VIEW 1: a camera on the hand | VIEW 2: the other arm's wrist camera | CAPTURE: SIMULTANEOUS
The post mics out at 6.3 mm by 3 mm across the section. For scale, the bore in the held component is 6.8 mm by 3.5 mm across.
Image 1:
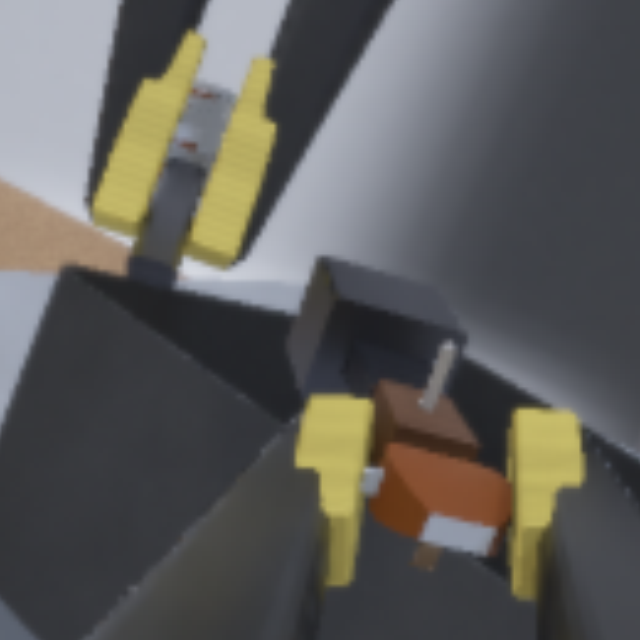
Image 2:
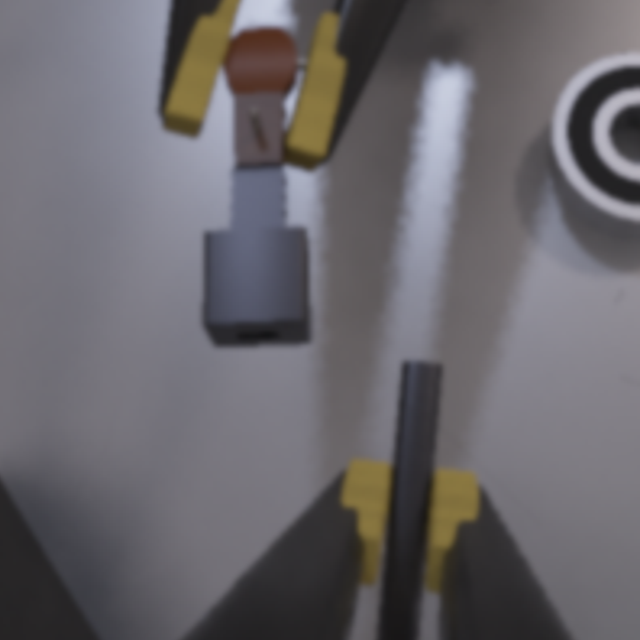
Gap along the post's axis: 1.1 mm
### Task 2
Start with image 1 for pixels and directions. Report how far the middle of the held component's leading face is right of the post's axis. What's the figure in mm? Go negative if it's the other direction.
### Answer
24.9
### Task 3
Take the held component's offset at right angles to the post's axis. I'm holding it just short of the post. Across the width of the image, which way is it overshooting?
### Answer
To the right.
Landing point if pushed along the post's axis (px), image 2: [257, 343]
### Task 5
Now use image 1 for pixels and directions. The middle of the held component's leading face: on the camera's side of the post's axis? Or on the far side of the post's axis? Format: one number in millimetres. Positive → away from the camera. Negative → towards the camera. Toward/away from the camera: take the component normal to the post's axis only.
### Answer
2.0
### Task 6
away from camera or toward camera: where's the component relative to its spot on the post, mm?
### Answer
away from camera, 2.0 mm
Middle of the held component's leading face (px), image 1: [363, 318]
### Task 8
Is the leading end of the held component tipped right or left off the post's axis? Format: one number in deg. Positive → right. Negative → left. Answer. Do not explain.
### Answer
-8
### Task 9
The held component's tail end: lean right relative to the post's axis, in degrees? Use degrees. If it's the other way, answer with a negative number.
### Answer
8
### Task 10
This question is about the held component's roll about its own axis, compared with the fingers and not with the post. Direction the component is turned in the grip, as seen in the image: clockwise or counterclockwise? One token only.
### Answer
clockwise
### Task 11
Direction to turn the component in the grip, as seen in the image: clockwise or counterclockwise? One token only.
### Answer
counterclockwise
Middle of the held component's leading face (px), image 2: [258, 335]
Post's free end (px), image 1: [150, 271]
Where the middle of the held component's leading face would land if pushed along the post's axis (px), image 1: [363, 315]
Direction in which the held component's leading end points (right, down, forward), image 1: [-0.22, -0.36, 0.91]
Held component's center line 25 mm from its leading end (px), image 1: [401, 404]
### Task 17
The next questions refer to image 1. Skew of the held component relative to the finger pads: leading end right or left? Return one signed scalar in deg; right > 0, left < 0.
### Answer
-13
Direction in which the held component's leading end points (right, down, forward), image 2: [0.05, 0.98, -0.20]
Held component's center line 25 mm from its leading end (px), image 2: [258, 182]
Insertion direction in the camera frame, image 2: [-0.09, 0.97, -0.21]
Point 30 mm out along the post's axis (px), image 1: [120, 362]
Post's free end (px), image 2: [422, 364]
